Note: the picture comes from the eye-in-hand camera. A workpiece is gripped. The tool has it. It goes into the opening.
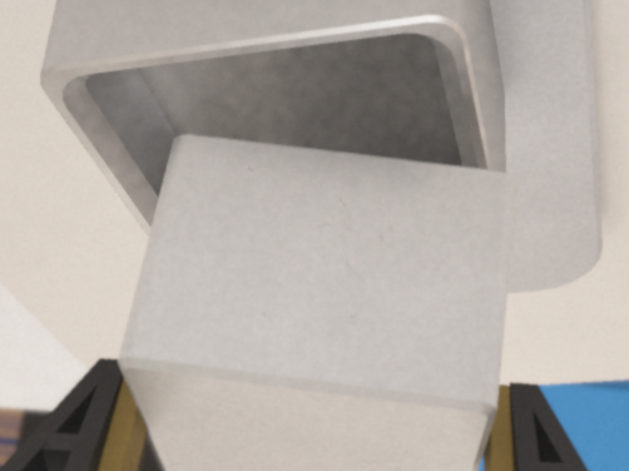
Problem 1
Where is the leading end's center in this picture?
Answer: (345, 241)
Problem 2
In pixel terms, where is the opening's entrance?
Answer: (296, 179)
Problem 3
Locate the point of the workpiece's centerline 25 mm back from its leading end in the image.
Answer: (311, 444)
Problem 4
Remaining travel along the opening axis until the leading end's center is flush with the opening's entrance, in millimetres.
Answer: 4.8 mm
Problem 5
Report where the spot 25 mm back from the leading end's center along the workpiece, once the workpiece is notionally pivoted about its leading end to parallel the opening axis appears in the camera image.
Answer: (333, 444)
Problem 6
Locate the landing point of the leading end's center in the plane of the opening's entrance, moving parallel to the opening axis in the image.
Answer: (347, 206)
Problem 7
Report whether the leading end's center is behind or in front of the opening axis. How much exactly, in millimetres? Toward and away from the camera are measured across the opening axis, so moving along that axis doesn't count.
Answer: behind, 4.4 mm
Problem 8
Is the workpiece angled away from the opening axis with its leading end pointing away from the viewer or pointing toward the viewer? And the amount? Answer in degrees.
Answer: toward, 1 degree
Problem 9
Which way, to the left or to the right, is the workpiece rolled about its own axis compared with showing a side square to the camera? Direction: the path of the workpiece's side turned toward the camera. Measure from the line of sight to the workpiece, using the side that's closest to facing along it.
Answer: left
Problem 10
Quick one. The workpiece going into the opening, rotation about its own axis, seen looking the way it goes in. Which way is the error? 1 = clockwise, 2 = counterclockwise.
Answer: 1
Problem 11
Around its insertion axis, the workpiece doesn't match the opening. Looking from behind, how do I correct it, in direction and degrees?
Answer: Counter-clockwise by 14°
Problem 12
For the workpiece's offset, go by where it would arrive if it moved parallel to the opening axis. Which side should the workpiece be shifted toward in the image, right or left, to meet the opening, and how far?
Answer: Left, 5.9 mm
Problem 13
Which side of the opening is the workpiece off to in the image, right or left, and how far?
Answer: Right, 5.9 mm
